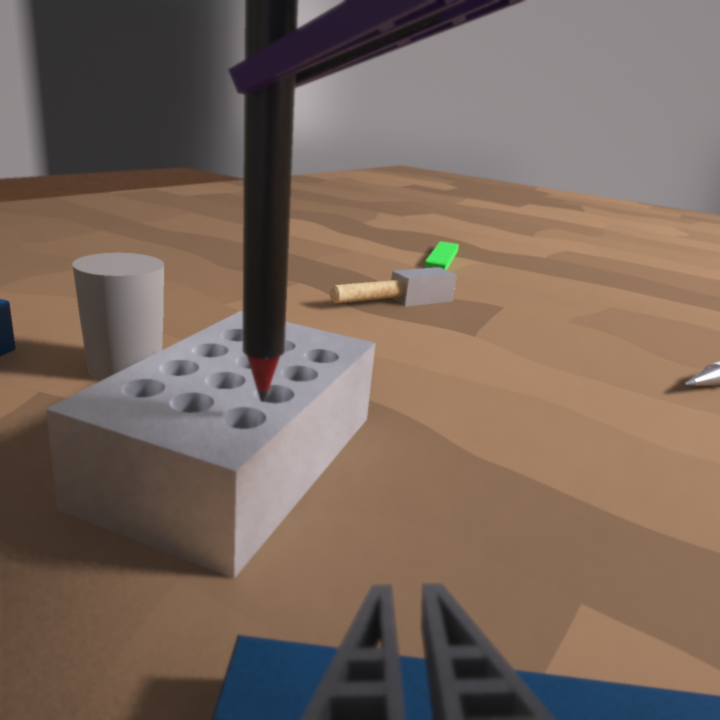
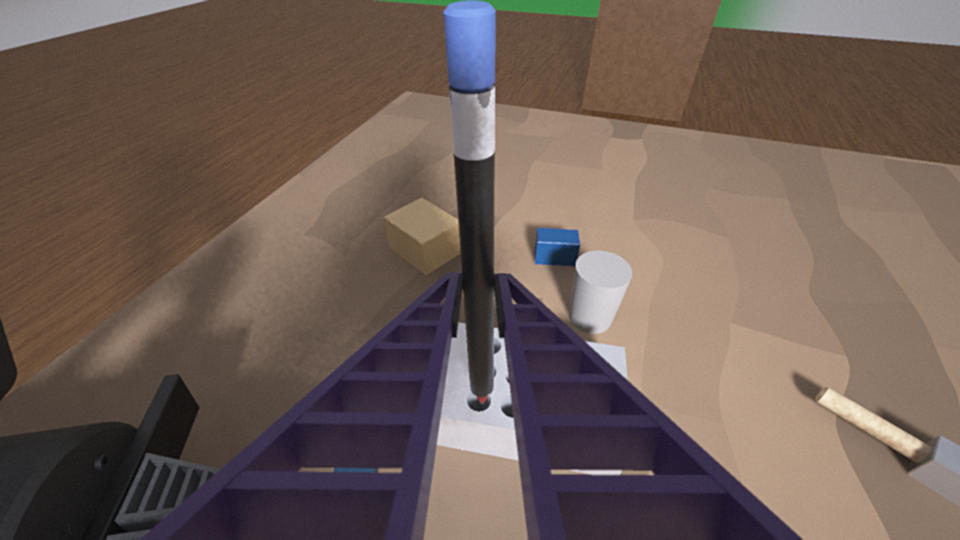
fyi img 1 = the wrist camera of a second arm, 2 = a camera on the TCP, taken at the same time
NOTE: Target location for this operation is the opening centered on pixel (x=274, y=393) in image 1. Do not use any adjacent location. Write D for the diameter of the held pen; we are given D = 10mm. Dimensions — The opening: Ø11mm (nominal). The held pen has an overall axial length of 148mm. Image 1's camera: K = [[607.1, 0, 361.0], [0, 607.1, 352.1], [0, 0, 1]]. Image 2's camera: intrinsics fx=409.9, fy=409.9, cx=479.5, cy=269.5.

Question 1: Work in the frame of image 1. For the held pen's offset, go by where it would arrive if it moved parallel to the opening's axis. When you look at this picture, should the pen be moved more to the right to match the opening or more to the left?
right
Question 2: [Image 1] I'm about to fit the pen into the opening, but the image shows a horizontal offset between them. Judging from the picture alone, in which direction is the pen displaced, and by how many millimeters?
Left, 3 mm.
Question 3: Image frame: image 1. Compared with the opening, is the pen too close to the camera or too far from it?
Too close
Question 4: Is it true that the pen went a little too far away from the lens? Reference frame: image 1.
No
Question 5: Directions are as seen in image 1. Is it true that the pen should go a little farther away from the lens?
Yes
